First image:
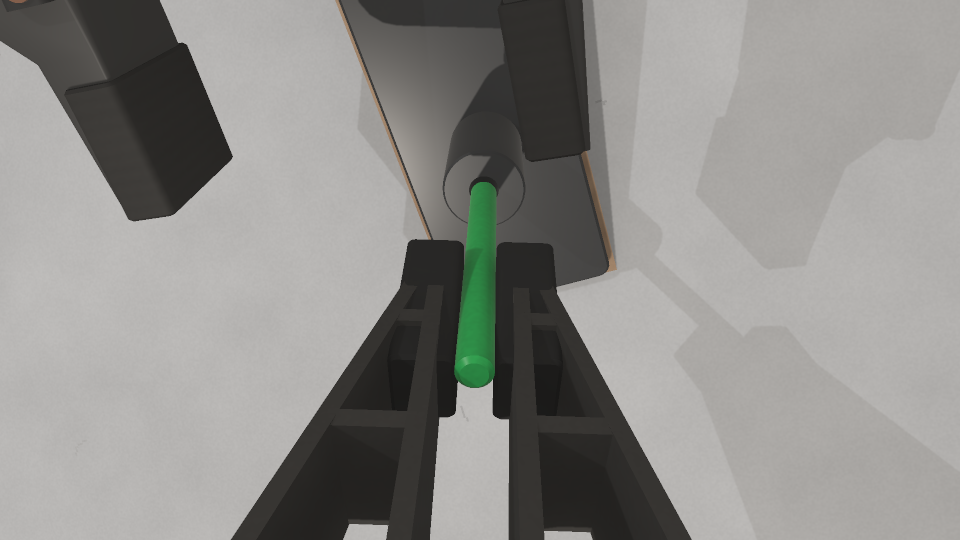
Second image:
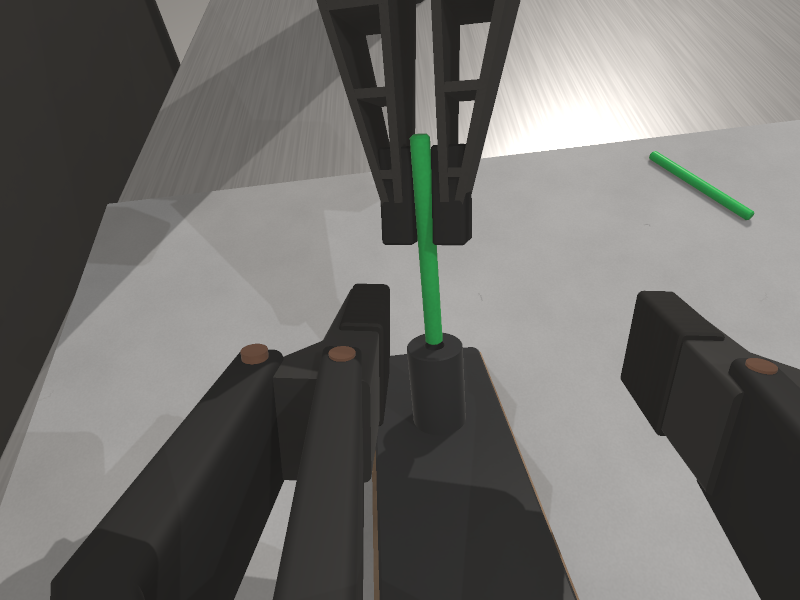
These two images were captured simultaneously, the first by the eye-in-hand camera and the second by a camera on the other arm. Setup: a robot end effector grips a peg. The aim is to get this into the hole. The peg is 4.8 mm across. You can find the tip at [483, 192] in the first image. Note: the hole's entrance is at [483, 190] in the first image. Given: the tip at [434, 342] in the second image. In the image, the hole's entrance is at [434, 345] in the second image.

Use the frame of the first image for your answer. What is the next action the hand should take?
It's lined up and straight, so push it straight in.
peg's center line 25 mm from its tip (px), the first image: [480, 253]
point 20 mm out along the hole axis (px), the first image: [481, 237]
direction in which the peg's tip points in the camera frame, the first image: [0.02, -0.47, 0.88]
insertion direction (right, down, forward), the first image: [0.02, -0.48, 0.88]
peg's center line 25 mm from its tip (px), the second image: [428, 258]
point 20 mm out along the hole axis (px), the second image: [429, 279]
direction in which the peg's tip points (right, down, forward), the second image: [0.09, 0.90, 0.42]
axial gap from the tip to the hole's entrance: 1.0 mm
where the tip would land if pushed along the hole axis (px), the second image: [434, 345]
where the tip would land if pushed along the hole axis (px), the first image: [483, 190]
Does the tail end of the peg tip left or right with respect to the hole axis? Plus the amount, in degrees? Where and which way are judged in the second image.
0 degrees
